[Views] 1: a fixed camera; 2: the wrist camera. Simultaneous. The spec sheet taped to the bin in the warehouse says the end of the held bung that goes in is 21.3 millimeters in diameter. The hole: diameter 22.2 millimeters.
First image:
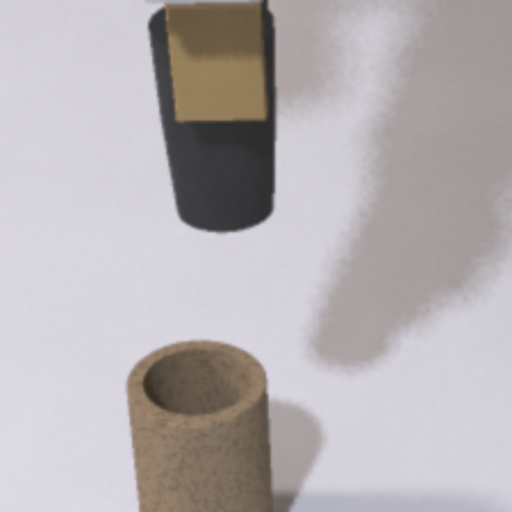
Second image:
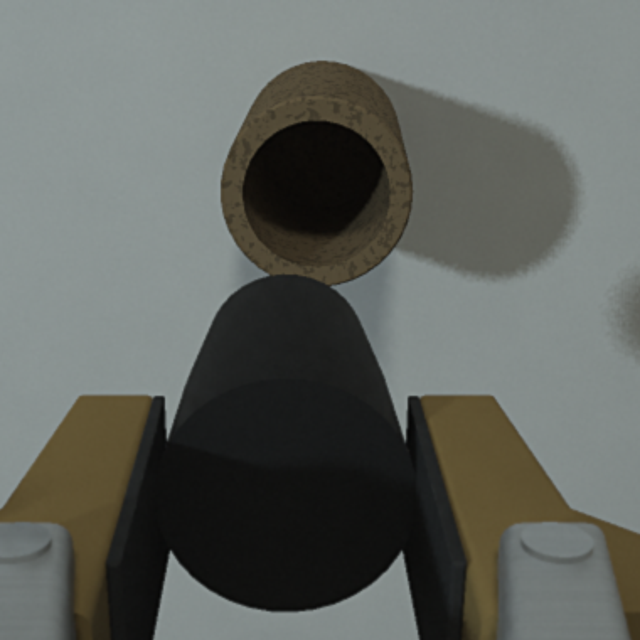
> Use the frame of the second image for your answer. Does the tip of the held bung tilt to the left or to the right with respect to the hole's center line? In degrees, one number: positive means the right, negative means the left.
-3

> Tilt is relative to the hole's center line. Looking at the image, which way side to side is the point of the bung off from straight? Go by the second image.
Left

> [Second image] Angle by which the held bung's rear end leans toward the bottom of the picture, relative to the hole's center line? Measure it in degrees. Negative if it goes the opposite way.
-1

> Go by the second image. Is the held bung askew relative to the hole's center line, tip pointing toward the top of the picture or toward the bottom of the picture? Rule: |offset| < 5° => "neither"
neither

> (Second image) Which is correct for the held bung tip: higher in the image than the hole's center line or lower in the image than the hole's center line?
Lower

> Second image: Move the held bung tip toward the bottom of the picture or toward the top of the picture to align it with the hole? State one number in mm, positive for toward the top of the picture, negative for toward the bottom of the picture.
8.2

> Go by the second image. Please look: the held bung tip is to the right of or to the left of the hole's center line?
Left

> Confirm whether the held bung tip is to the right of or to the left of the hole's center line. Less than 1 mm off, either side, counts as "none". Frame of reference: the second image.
Left
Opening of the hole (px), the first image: [196, 381]
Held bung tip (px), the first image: [225, 207]
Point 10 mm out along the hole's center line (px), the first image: [193, 342]
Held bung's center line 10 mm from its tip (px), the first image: [222, 160]
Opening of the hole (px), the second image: [316, 195]
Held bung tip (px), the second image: [286, 350]
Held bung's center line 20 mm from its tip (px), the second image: [286, 418]
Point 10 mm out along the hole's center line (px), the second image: [314, 211]
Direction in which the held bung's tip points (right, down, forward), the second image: [0.00, -0.38, 0.92]
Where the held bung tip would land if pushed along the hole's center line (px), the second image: [300, 248]
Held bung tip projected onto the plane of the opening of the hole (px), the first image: [236, 387]
